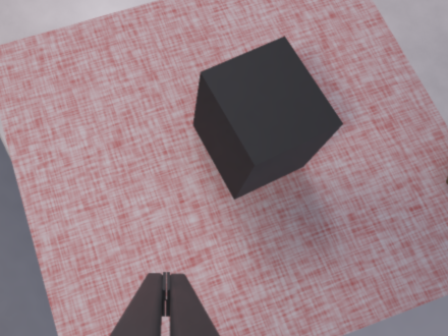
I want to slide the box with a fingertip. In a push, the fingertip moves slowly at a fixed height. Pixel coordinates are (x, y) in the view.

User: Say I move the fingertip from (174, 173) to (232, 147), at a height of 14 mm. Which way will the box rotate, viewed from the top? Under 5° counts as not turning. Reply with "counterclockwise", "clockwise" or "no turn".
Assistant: no turn
